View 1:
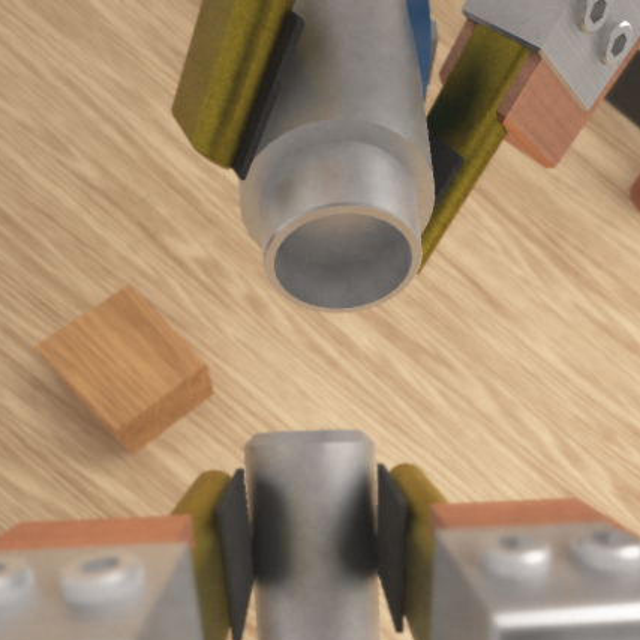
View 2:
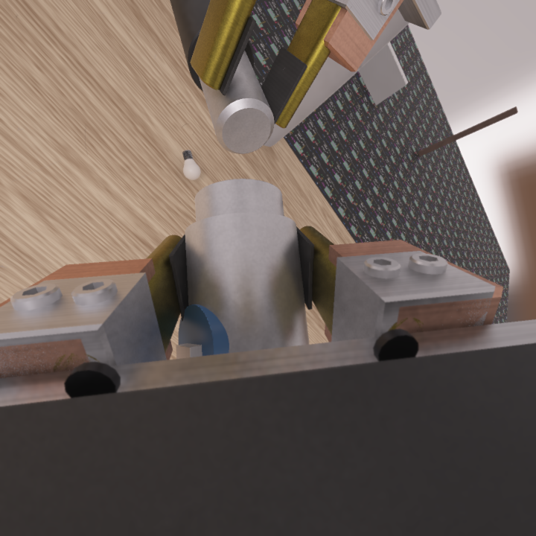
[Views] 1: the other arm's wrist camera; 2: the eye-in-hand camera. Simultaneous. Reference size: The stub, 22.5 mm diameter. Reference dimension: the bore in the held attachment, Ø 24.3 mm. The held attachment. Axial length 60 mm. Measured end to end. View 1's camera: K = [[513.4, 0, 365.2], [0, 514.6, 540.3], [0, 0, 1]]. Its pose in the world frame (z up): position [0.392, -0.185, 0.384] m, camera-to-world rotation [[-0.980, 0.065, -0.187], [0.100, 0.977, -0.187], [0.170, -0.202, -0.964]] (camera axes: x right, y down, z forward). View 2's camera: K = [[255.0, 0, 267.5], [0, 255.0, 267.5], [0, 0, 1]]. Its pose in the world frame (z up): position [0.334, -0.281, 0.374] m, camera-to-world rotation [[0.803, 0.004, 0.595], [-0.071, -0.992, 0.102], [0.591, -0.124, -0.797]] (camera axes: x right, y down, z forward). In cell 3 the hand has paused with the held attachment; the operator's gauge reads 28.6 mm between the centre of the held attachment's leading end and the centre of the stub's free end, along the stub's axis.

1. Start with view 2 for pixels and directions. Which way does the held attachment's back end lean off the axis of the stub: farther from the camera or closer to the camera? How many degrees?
farther, 14.0 deg
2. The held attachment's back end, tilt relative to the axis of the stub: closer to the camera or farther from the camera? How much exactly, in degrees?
farther, 14.0 deg
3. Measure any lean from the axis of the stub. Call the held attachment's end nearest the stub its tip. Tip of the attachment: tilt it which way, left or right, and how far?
12.7° to the left
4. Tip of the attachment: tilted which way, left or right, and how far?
12.7° to the right
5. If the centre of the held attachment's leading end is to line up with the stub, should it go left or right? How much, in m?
right, 0.010 m
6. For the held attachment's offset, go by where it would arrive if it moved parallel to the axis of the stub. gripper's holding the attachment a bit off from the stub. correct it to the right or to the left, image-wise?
to the right
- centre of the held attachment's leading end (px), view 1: x=343, y=267
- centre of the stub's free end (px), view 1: x=309, y=432
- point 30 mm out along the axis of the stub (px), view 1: x=299, y=243
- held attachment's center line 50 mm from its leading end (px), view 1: x=321, y=30
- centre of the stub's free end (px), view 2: x=246, y=132
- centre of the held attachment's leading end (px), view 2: x=239, y=199
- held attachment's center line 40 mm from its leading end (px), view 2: x=249, y=324
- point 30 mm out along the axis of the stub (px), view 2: x=269, y=194
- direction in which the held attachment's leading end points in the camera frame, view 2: [-0.09, -0.99, 0.14]
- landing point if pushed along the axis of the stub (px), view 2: x=220, y=138
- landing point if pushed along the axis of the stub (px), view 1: x=349, y=432
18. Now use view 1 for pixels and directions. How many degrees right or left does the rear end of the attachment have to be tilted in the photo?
2.2° right.
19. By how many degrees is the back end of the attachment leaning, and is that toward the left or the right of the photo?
2.2°, toward the left.
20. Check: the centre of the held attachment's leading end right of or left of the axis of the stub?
right
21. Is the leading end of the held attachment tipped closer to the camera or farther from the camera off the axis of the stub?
closer
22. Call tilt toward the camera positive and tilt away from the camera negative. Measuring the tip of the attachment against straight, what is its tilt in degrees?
+18.7°
